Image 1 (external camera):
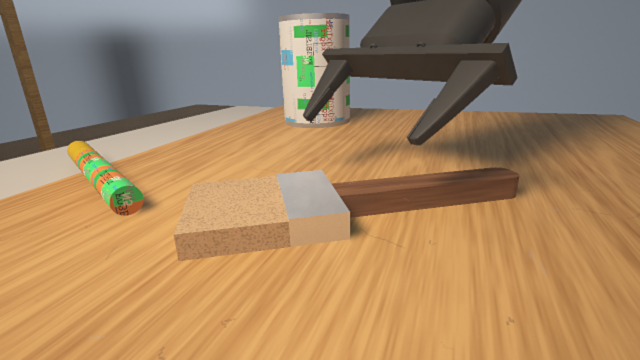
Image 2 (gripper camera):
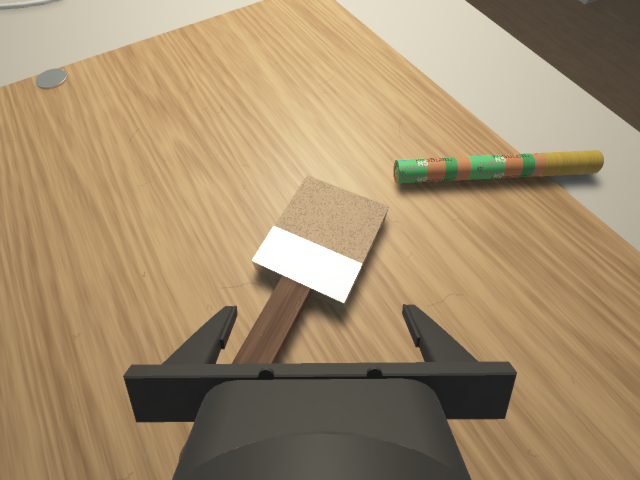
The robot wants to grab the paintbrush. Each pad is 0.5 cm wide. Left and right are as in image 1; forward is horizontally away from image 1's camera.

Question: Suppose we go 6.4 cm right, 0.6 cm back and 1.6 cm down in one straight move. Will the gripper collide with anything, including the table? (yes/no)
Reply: no
